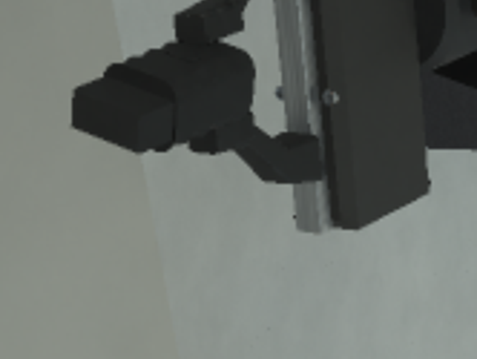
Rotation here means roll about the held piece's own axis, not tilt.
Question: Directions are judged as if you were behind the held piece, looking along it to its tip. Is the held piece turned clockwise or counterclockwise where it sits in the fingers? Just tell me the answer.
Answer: counterclockwise
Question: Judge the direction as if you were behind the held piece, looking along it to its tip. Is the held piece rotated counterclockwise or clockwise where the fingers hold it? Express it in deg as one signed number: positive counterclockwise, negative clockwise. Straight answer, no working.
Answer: 13
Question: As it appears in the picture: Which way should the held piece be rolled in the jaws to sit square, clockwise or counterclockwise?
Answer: counterclockwise
